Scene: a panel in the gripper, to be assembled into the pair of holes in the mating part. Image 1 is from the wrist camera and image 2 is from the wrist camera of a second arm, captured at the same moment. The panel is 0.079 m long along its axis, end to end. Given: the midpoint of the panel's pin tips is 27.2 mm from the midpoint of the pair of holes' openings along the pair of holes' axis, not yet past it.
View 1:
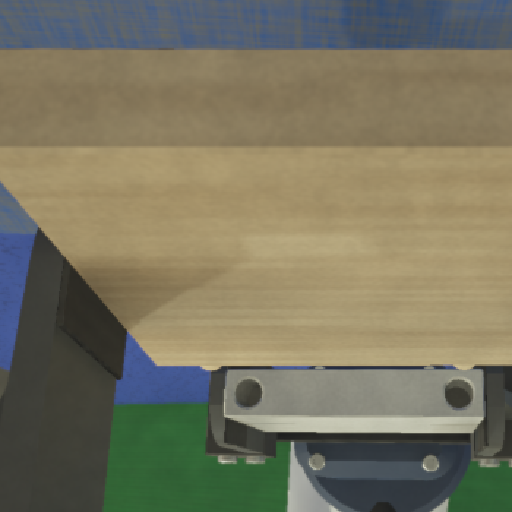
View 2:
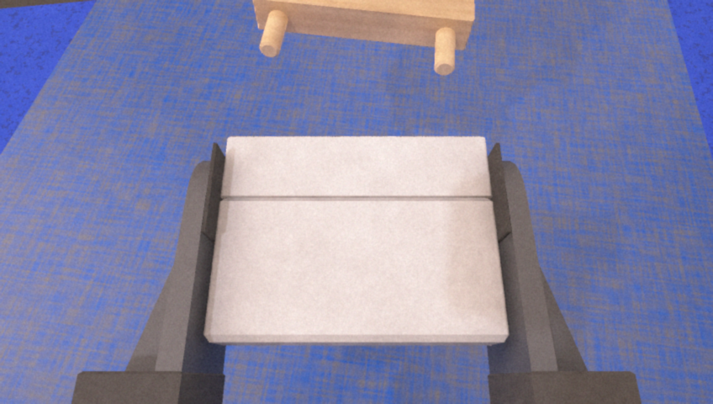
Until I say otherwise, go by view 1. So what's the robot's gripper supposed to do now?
Swing the panel's back end 6 degrees left and 6 degrees toward the bottom of the picture, pivoting on its tip. Shift the panel 3 mm toward the bottom of the picture. Then guide it straight in.

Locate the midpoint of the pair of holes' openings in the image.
(351, 392)

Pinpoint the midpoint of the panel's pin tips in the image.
(337, 357)

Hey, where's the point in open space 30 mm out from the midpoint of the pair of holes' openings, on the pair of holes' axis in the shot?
(335, 371)

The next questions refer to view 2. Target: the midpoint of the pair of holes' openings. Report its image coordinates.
(356, 147)

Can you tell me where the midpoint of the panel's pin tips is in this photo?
(356, 60)

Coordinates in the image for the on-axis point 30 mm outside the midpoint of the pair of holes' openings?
(356, 43)

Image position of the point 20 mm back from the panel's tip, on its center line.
(364, 8)

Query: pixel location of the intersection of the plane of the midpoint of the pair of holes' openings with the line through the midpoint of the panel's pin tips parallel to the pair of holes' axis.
(356, 154)

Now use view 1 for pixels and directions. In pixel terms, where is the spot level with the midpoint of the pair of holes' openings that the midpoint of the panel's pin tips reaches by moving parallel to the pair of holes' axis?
(352, 378)

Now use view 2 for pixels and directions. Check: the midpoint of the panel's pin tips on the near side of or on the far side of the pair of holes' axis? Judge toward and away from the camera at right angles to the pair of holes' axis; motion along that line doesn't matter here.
Far side
